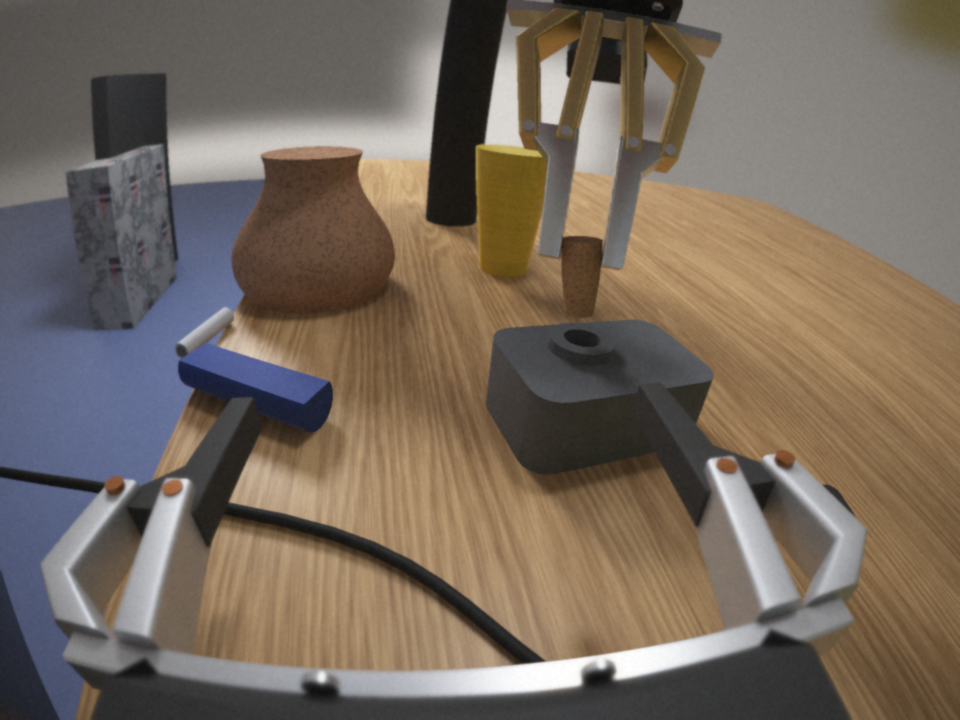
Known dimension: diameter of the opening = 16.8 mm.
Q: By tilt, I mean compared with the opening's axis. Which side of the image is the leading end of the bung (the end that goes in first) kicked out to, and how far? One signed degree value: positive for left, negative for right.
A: -7.8°

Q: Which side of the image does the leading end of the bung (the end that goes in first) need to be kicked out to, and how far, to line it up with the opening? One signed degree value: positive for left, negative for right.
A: 7.8°

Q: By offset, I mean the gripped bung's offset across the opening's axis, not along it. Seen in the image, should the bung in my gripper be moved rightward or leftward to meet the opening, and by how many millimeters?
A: Rightward, 3.5 mm

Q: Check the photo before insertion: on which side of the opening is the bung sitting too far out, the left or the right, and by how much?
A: The left, 3.5 mm

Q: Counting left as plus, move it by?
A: -3.5 mm

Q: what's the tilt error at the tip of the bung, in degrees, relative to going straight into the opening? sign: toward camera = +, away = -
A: +4.5°
